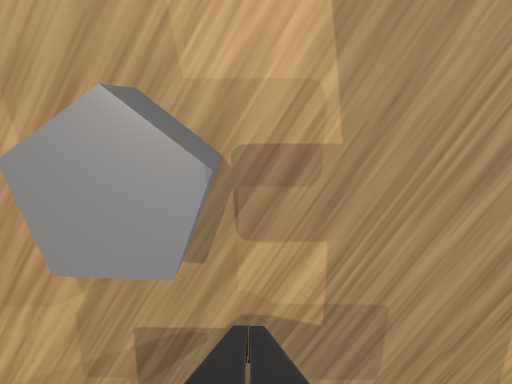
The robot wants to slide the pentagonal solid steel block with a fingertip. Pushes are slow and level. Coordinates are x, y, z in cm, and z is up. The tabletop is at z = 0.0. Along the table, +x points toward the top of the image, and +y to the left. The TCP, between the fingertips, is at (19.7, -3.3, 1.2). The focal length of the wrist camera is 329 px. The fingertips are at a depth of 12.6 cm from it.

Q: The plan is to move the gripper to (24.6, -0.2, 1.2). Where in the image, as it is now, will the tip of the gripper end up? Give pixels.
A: (154, 208)

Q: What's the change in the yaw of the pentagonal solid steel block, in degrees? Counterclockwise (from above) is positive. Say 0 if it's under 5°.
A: 0

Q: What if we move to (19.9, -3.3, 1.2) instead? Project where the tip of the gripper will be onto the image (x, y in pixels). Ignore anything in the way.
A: (248, 324)
